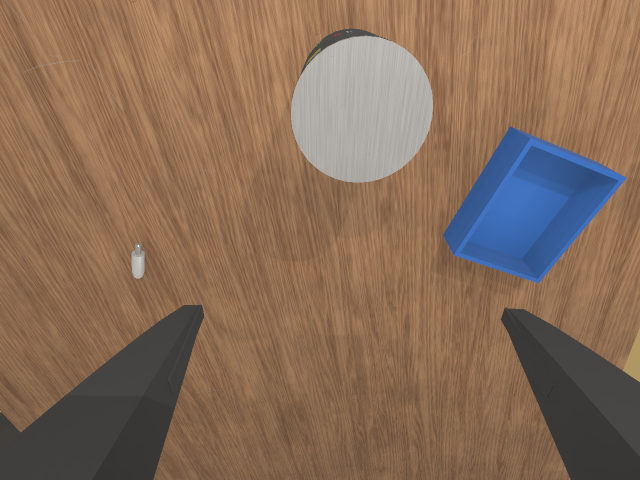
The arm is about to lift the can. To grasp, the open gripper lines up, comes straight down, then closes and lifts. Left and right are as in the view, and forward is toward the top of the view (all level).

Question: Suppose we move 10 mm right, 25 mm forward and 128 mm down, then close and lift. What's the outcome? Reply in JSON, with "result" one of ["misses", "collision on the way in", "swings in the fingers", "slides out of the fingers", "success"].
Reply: {"result": "success"}

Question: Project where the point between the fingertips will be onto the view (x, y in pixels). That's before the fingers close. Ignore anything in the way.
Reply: (357, 130)

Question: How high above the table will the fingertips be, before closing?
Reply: 92 mm

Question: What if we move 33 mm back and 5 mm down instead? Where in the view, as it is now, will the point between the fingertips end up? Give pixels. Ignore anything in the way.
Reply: (347, 368)

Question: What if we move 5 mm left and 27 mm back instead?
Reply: (336, 368)

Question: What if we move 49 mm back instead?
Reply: (346, 407)

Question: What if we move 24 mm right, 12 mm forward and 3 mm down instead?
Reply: (429, 275)
